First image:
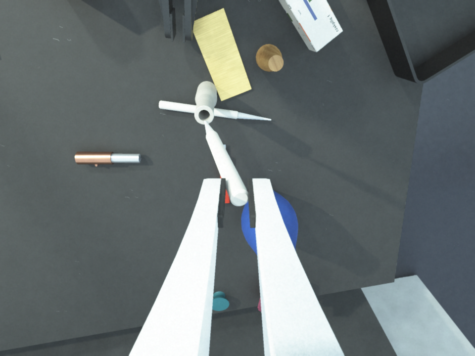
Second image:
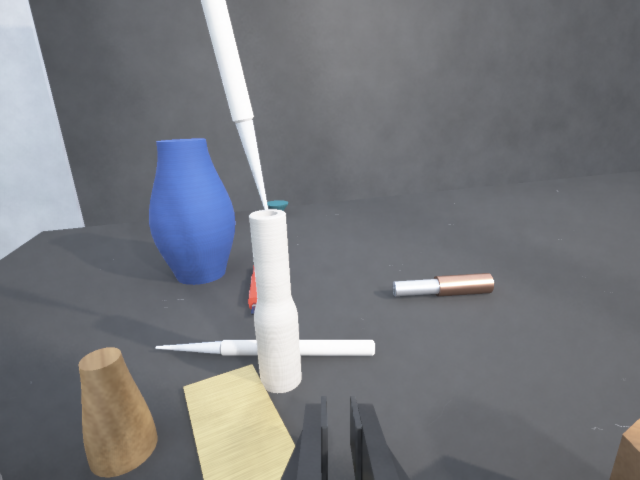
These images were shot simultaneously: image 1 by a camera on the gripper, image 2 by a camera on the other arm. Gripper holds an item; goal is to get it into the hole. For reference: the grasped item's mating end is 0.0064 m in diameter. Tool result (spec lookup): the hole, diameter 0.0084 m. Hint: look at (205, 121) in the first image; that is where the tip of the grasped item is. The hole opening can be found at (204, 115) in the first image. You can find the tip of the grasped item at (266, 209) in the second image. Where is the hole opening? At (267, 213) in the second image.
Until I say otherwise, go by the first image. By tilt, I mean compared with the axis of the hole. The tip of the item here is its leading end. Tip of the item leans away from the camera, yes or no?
Yes
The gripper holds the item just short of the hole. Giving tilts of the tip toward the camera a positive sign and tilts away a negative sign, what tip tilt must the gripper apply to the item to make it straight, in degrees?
+4°
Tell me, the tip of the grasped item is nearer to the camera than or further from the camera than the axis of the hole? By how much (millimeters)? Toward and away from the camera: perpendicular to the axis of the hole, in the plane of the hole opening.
4 mm further
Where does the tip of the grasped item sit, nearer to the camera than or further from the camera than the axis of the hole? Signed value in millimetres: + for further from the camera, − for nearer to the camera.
4
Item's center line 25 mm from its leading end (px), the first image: (209, 131)
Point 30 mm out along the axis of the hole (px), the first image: (202, 129)
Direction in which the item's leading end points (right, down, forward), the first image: [-0.22, -0.44, 0.87]
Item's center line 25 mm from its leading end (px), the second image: (250, 147)
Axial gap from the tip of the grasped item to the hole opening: 1 mm
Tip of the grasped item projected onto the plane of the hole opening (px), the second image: (266, 211)
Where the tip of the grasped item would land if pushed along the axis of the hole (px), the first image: (205, 121)
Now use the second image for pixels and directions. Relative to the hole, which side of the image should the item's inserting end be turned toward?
Left
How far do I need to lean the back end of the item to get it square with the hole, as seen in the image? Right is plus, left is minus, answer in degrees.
9°
